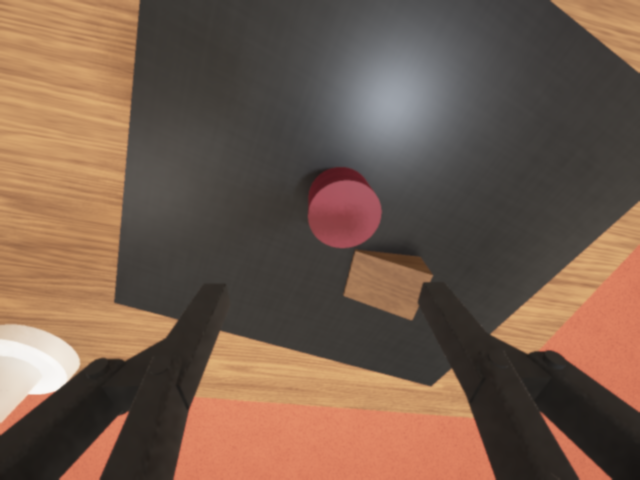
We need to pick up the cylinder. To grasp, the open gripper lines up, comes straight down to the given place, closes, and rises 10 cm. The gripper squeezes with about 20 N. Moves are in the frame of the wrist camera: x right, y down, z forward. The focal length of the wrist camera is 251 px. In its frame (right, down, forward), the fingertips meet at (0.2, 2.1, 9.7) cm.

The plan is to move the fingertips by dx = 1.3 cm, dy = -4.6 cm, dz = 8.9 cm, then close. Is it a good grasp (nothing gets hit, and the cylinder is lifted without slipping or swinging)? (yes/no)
yes

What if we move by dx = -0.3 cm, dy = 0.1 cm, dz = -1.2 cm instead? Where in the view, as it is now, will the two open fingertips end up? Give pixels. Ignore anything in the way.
(207, 305) and (426, 303)

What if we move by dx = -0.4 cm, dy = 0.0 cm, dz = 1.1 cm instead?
(228, 289) and (400, 287)

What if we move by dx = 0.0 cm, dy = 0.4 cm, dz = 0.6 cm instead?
(233, 300) and (414, 298)

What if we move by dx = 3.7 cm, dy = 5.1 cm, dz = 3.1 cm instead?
(323, 383) and (467, 380)

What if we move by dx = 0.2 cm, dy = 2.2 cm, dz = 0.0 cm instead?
(234, 353) and (425, 349)

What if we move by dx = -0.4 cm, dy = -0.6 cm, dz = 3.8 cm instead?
(248, 267) and (385, 266)

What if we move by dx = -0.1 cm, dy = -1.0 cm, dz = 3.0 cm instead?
(248, 261) and (393, 260)

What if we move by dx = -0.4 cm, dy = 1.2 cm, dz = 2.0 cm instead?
(235, 311) and (393, 309)
